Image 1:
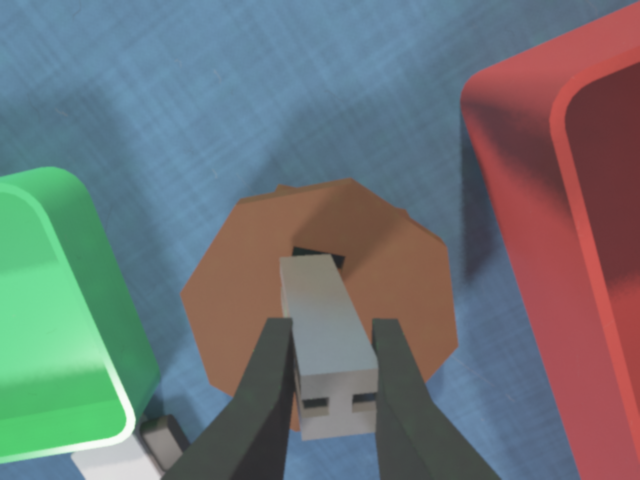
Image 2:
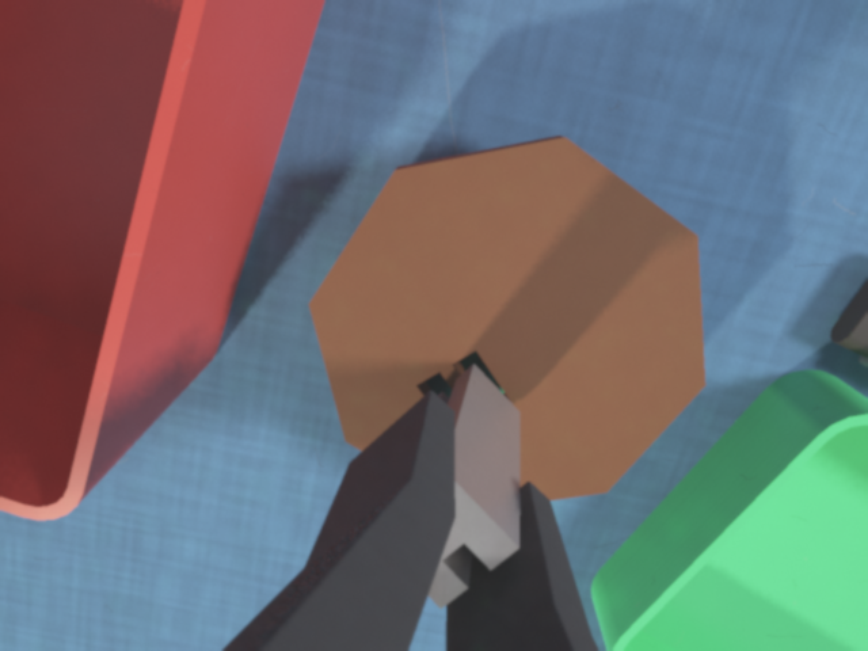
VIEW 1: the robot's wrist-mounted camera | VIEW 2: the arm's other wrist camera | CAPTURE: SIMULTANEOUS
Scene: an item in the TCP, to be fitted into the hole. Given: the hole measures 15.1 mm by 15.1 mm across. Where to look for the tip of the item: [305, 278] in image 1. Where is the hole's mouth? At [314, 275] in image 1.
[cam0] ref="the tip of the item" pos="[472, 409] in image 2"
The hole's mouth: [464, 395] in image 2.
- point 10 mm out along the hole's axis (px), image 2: [465, 417]
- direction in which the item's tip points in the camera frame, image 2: [0.14, -0.20, 0.97]
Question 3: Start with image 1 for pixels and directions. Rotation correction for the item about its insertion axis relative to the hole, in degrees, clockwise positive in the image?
+12
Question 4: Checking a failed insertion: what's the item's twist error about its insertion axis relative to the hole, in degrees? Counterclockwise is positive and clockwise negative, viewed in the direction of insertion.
12°
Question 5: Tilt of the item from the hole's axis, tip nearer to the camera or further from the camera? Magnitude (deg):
0°
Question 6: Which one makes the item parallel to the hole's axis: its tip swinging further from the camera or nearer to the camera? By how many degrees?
0°
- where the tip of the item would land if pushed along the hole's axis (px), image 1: [306, 274]
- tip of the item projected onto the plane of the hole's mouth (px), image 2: [472, 403]
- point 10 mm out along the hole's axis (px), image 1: [313, 290]
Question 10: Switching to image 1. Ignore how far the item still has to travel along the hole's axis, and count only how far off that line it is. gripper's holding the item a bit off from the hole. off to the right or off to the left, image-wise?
to the left
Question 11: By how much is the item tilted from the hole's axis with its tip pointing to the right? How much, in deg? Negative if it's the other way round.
-10
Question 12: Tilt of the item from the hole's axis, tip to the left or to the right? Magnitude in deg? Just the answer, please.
10° left
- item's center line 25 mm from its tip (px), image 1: [318, 324]
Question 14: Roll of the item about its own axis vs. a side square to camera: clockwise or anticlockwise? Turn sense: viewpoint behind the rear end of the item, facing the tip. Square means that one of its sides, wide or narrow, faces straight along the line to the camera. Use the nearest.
clockwise
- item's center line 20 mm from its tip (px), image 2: [464, 445]
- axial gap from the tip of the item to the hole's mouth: 2.9 mm
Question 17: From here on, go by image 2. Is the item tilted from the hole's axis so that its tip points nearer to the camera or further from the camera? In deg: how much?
8° further
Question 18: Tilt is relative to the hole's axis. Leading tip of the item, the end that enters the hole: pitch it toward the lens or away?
Toward the lens
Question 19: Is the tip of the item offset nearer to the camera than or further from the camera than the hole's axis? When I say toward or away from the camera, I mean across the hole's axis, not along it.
further
